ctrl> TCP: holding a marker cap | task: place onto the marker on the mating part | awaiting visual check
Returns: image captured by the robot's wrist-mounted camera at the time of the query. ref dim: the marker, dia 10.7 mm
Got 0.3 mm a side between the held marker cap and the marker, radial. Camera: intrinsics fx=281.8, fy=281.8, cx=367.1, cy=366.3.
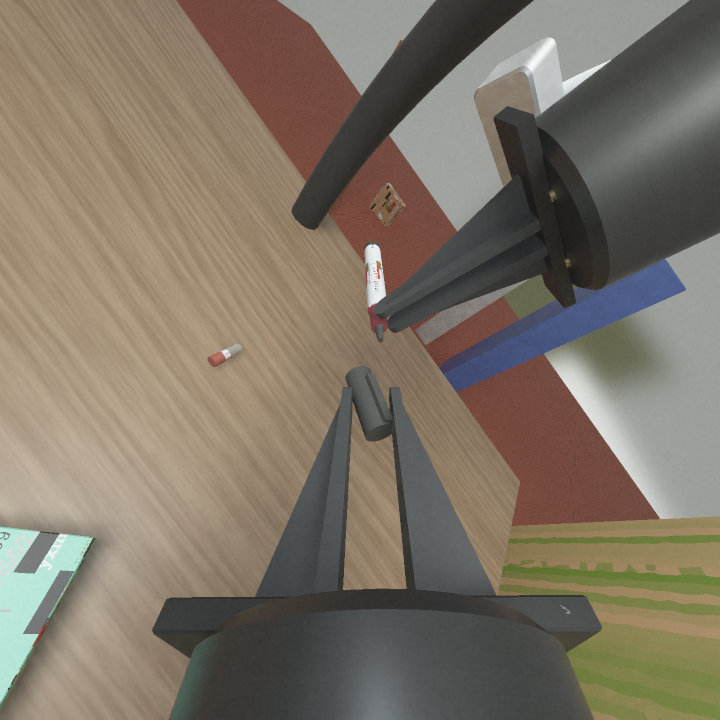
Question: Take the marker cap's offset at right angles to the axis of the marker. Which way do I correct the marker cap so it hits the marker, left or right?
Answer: right
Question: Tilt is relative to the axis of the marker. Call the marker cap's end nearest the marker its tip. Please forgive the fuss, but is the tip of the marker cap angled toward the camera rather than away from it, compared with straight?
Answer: Yes
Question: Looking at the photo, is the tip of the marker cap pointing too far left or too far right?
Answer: It's pointing too far left.
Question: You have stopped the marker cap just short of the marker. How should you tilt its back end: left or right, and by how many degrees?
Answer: Left, 16°
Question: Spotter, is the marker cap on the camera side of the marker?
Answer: No
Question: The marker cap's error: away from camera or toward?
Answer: Away from the camera.
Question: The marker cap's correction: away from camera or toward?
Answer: Toward the camera.
